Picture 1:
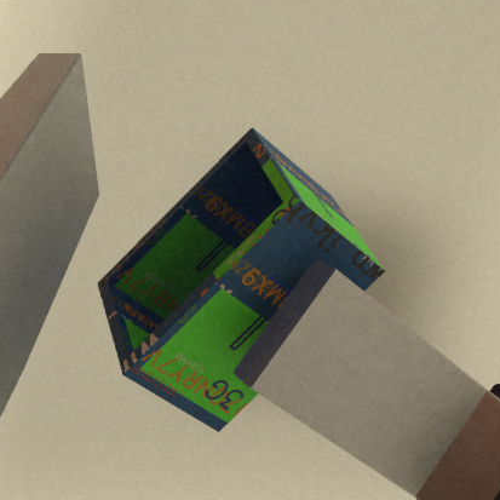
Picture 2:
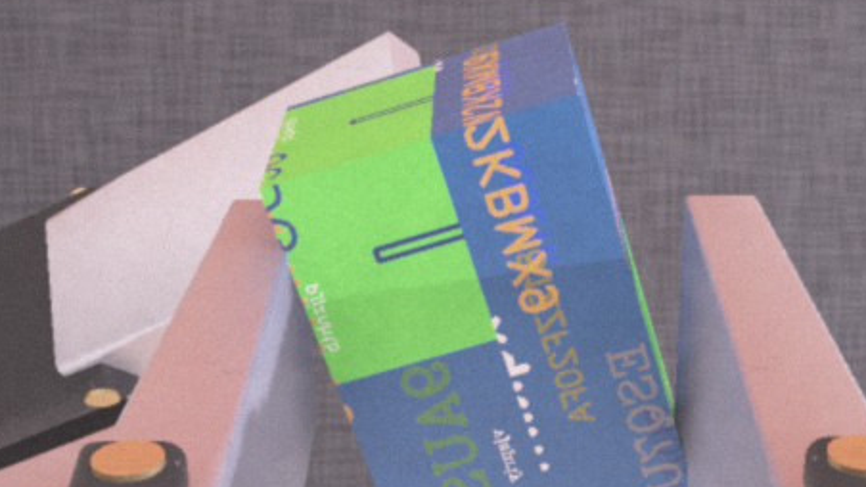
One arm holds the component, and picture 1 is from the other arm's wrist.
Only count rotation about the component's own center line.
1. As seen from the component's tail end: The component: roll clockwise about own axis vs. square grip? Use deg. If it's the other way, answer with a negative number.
-16.7
